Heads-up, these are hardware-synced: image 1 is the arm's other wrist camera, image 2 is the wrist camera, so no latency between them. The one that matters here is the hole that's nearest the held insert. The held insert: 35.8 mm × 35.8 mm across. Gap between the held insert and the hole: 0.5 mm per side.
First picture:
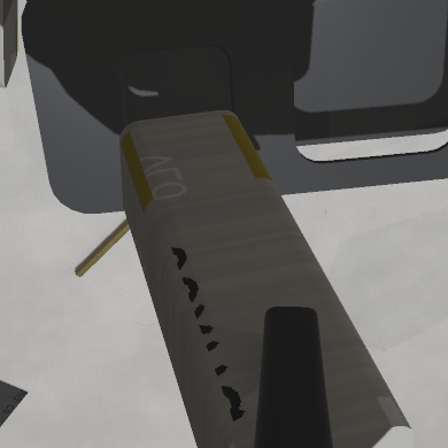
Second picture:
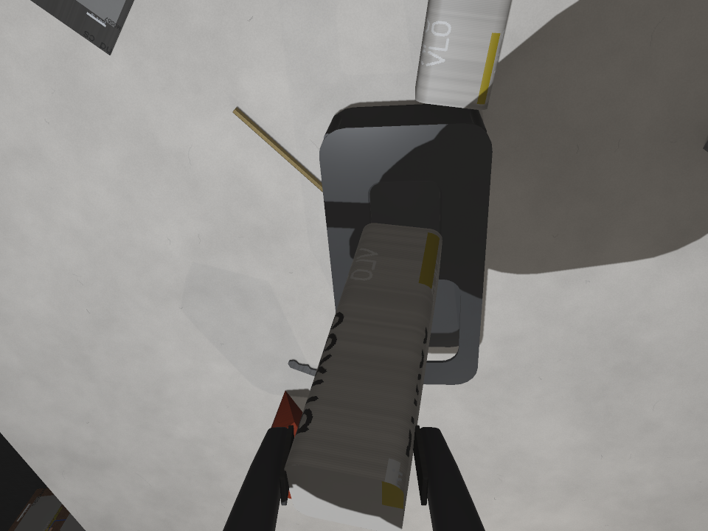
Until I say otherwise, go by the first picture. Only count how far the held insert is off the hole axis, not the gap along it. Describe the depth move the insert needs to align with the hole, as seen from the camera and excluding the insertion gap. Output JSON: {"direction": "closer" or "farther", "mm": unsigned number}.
{"direction": "closer", "mm": 1.0}
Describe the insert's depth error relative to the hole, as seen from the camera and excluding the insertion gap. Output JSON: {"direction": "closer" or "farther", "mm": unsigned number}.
{"direction": "farther", "mm": 1.0}
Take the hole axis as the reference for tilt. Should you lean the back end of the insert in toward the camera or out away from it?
toward
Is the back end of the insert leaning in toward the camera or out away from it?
away
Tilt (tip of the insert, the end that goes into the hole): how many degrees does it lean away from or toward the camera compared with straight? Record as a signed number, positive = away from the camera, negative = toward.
-8°
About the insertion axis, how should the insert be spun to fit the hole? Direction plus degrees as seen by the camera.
CCW 4°
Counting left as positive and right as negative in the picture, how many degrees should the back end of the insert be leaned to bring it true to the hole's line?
11°
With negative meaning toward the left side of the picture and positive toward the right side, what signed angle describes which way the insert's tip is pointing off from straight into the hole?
-11°
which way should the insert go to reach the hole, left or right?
right
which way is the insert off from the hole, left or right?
left
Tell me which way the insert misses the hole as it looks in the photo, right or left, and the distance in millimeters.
Left, 1.0 millimeters
